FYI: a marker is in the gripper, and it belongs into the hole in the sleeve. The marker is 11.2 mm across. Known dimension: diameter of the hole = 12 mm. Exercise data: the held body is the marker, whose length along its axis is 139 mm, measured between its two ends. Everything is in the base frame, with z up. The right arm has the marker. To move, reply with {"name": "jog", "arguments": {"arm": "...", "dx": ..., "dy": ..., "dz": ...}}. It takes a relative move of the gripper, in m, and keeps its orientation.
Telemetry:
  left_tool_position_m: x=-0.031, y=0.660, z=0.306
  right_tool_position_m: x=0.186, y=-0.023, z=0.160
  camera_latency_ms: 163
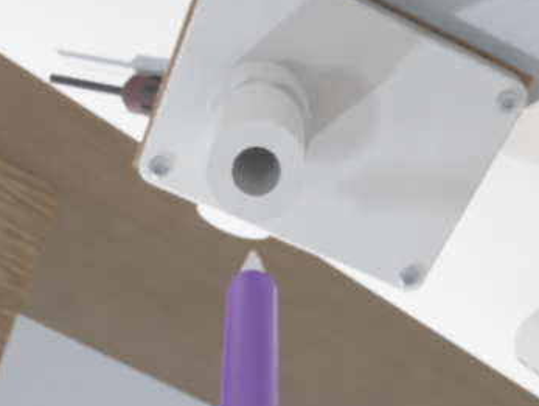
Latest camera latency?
163 ms
